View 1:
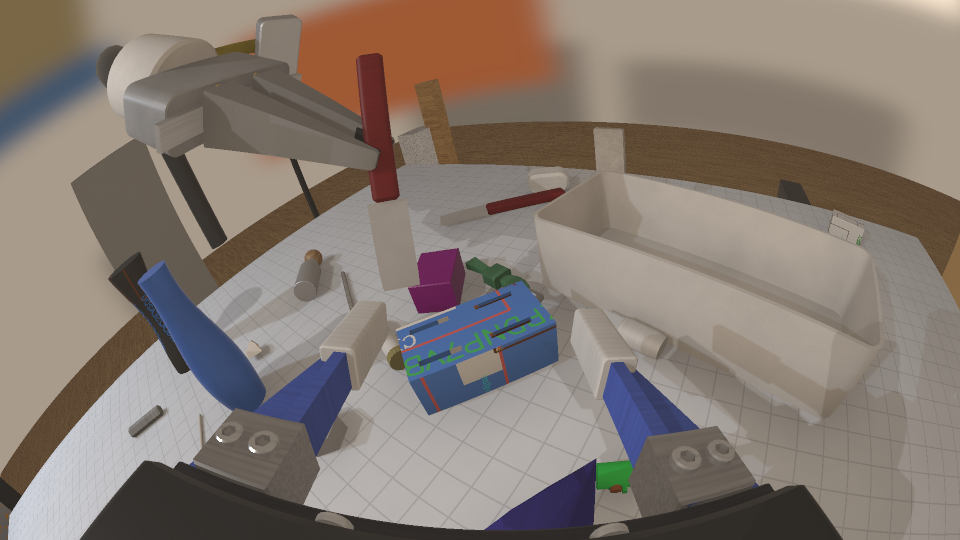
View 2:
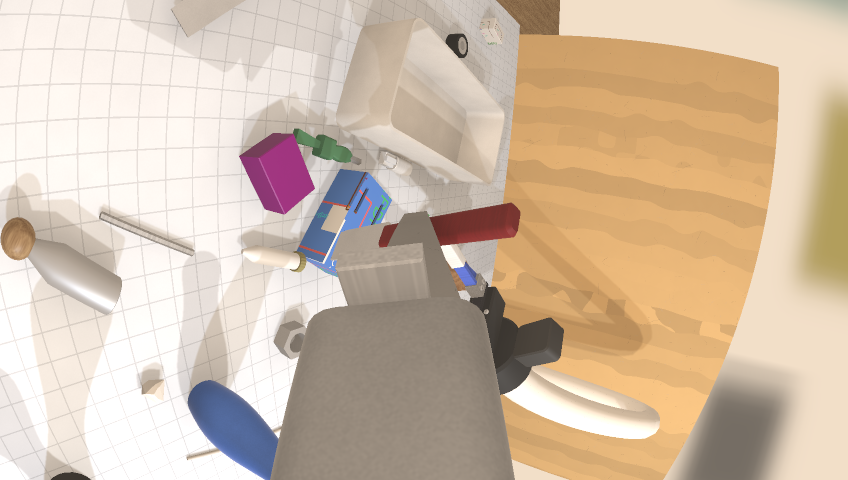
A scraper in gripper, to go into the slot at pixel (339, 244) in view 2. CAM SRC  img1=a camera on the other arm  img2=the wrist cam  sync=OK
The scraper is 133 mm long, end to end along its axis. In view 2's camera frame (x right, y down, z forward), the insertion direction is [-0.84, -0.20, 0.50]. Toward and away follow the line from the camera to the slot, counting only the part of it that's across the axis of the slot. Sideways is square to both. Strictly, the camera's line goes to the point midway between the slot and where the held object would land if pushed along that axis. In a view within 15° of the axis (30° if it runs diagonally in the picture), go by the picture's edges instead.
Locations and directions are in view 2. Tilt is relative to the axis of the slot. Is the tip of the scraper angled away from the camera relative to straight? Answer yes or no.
yes
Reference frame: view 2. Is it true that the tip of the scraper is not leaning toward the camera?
Yes
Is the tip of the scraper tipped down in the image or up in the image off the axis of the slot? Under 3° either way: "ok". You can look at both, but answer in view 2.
Down
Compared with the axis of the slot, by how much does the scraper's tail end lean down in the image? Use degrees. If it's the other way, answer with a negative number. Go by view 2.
-14
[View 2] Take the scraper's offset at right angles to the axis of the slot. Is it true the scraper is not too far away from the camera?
Yes
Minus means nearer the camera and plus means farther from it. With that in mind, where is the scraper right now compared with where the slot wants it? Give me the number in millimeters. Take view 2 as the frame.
-20.5 mm
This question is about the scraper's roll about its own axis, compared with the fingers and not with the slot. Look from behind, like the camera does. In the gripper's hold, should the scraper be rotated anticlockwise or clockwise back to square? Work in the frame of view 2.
It should be rotated clockwise by 30 degrees.
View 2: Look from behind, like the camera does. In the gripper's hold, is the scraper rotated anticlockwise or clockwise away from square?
It's rotated anticlockwise by 30 degrees.
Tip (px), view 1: (401, 287)
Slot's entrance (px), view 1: (429, 325)
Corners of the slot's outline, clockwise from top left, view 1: (409, 330), (447, 316), (449, 320), (410, 335)
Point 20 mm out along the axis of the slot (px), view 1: (417, 297)
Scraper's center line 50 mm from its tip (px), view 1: (386, 199)
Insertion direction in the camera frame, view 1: [0.20, 0.79, 0.57]
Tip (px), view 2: (336, 246)
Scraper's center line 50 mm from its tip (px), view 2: (385, 238)
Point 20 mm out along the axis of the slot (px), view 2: (359, 250)
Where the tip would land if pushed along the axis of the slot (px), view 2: (319, 241)
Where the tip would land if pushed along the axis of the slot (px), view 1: (411, 309)
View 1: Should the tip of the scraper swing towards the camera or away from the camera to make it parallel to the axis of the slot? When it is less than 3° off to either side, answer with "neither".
Away
